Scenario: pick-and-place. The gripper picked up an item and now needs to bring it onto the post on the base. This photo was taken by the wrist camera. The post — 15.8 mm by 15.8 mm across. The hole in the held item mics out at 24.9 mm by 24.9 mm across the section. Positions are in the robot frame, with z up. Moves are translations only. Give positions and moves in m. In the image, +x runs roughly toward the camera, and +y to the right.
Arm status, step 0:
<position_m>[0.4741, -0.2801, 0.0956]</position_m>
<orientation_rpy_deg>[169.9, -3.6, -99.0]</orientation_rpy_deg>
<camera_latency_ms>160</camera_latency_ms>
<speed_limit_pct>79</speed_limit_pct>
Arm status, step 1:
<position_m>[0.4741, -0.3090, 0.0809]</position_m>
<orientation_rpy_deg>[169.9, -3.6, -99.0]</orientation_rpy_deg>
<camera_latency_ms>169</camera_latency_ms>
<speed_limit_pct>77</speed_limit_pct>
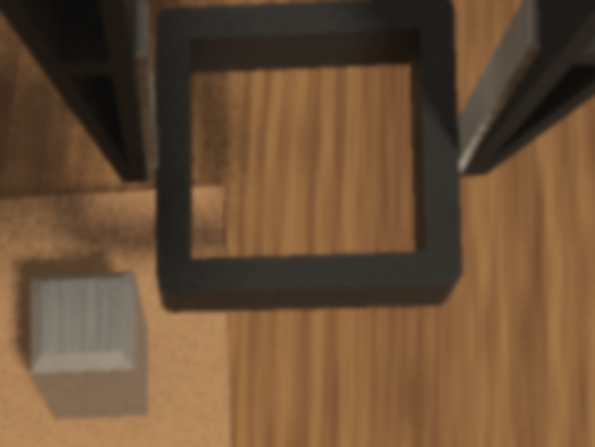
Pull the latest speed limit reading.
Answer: 77%

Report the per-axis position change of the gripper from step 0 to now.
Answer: [0.0000, -0.0289, -0.0147]

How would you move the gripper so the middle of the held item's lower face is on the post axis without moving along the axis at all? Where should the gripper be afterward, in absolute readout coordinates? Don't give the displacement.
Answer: [0.4690, -0.3399, 0.0809]
